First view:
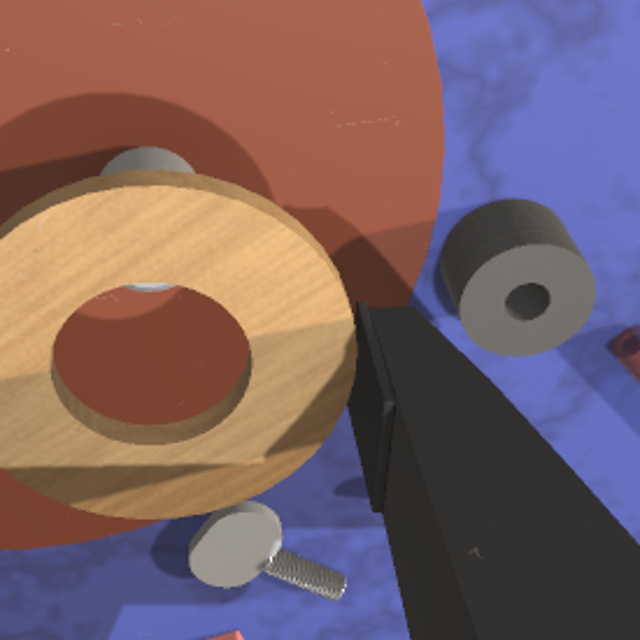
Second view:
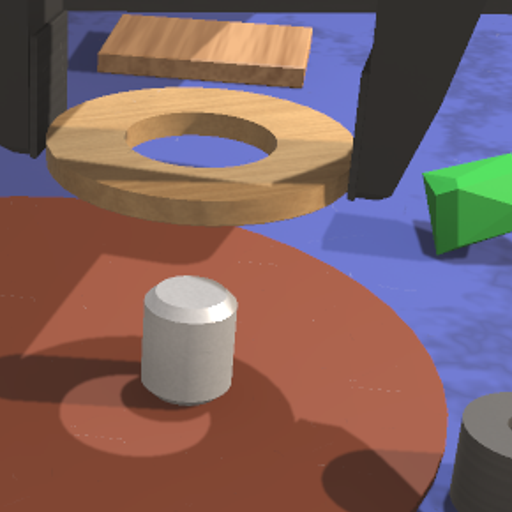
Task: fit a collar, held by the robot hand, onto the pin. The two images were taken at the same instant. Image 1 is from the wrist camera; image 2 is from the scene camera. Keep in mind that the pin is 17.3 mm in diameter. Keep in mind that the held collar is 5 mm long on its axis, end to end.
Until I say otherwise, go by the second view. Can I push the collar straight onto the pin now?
Yes. It's lined up and straight, so guide it straight on.
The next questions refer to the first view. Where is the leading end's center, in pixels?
(150, 347)
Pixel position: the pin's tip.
(148, 251)
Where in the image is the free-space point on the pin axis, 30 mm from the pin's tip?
(151, 366)
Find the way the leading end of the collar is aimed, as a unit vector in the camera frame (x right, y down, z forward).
[0.00, -0.54, 0.84]
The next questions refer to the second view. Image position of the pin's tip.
(191, 291)
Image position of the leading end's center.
(199, 162)
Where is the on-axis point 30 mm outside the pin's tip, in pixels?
(200, 139)
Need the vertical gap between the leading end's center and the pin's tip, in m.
0.0257 m
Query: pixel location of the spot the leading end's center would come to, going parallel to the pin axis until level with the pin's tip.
(191, 291)
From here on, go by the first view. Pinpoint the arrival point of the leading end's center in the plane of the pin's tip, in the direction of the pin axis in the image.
(148, 251)
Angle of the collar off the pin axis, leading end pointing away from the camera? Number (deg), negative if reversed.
0
